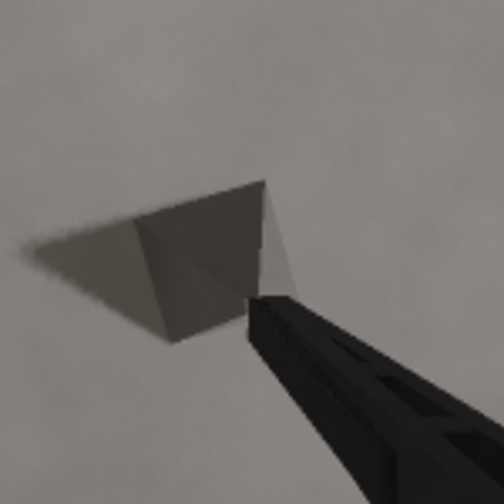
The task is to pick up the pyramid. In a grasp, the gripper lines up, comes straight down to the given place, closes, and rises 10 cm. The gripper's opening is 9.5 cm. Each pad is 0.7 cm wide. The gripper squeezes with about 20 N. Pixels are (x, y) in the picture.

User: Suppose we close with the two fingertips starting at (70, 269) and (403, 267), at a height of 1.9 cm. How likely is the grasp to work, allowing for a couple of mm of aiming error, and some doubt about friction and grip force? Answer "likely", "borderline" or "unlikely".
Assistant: borderline
